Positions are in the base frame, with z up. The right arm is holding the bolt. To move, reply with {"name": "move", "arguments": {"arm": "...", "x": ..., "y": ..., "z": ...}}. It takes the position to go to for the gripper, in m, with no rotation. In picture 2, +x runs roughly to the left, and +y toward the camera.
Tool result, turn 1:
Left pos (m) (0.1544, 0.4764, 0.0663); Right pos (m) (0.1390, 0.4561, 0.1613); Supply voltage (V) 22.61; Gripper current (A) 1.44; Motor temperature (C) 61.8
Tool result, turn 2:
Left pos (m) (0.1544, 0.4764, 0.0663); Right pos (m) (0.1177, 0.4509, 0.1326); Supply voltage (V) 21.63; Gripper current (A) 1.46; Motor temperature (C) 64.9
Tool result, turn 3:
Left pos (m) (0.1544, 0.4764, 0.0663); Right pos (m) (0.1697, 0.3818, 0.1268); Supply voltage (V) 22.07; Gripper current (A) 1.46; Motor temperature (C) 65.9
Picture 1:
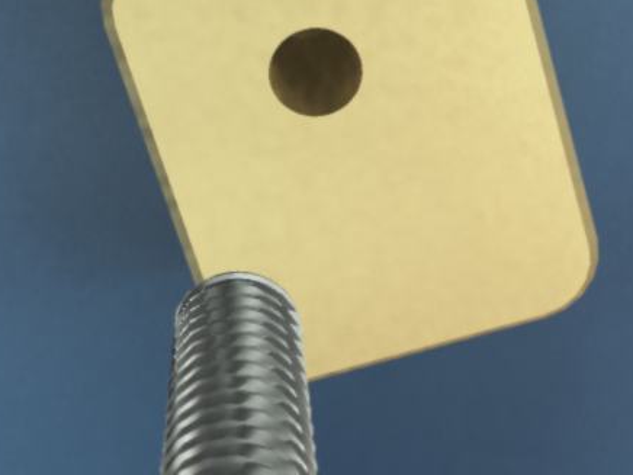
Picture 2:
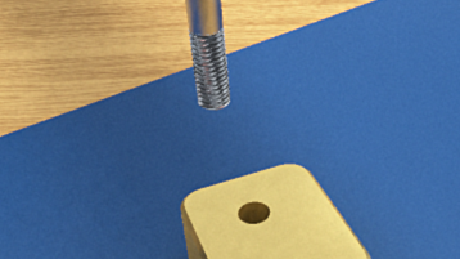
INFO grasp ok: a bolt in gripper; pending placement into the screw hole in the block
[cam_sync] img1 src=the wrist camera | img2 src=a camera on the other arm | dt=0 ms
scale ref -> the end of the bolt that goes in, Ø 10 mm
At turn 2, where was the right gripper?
(0.1177, 0.4509, 0.1326)
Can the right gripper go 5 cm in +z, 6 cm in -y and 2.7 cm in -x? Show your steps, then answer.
Now at (0.1697, 0.3818, 0.1268)
Move by (-0.0270, -0.0600, 0.0500)
x: 0.1697 - 0.0270 = 0.1427
y: 0.3818 - 0.0600 = 0.3218
z: 0.1268 + 0.0500 = 0.1768
Answer: {"name": "move", "arguments": {"arm": "right", "x": 0.1427, "y": 0.3218, "z": 0.1768}}
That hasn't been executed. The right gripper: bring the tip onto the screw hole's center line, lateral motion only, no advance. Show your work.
Now at (0.1697, 0.3818, 0.1268)
Move by (-0.0094, -0.0023, 0.0000)
x: 0.1697 - 0.0094 = 0.1603
y: 0.3818 - 0.0023 = 0.3795
z: 0.1268 + 0.0000 = 0.1268
Answer: {"name": "move", "arguments": {"arm": "right", "x": 0.1603, "y": 0.3795, "z": 0.1268}}
